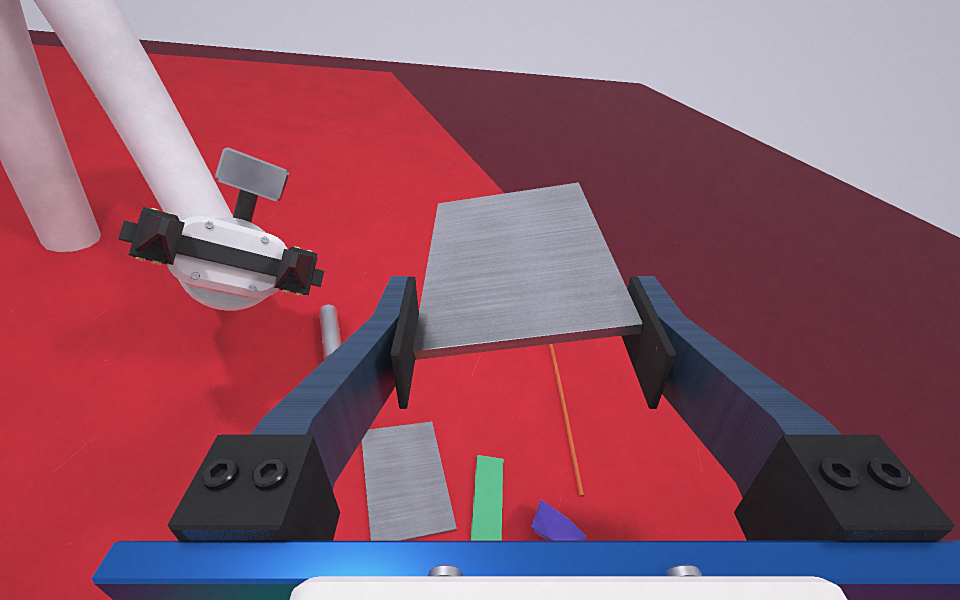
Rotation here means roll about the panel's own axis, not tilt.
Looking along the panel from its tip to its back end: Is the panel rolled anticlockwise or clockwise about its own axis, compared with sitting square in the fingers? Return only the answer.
Clockwise
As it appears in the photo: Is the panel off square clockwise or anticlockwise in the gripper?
Anticlockwise
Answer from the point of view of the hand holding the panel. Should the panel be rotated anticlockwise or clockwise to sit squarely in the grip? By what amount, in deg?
Clockwise, 9°
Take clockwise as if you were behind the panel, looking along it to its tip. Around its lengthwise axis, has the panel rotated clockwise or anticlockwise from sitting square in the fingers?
Anticlockwise
